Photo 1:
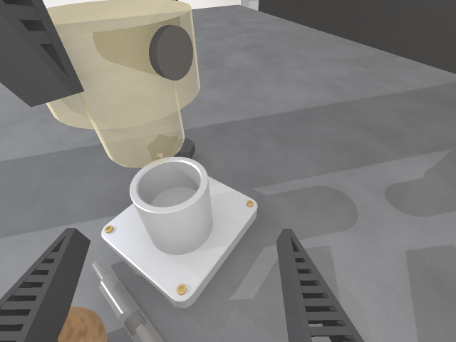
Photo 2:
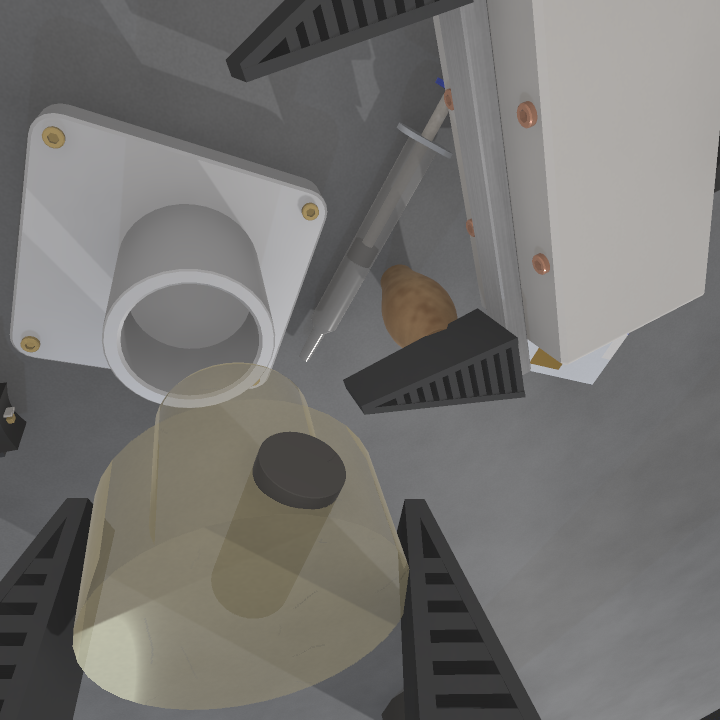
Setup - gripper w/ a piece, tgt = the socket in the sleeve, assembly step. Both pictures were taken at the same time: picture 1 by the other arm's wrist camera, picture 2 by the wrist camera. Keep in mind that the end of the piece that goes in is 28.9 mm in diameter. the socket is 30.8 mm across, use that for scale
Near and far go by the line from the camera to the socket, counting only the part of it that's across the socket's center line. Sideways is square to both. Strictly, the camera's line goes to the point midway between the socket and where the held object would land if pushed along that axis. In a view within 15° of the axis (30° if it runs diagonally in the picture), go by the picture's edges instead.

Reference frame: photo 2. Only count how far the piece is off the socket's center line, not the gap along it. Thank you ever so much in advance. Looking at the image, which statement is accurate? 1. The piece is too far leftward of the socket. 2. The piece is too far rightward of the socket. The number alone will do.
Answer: 2
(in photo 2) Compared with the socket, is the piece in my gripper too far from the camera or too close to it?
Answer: It's too close to the camera.
